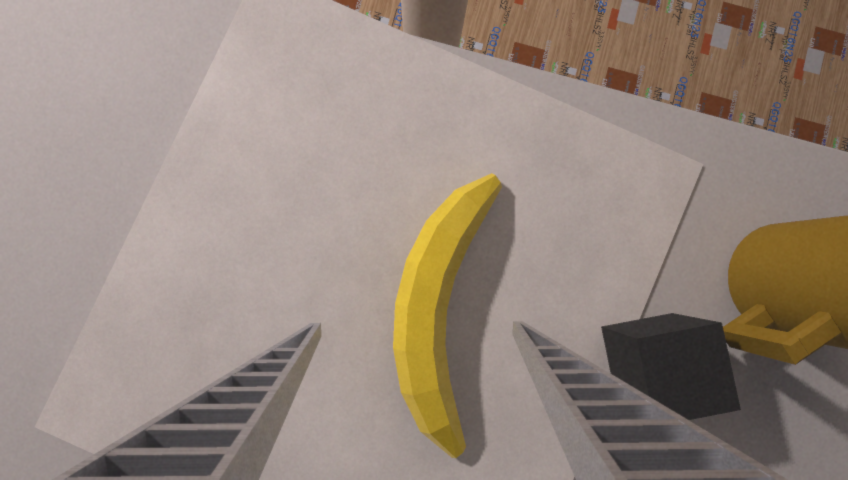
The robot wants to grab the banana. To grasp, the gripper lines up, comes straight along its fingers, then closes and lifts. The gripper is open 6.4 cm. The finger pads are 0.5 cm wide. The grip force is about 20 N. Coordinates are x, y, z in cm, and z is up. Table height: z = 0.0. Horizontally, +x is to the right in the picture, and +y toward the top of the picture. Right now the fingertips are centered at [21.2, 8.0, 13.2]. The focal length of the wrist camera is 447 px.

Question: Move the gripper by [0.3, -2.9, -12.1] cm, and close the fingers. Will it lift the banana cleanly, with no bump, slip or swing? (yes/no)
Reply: yes
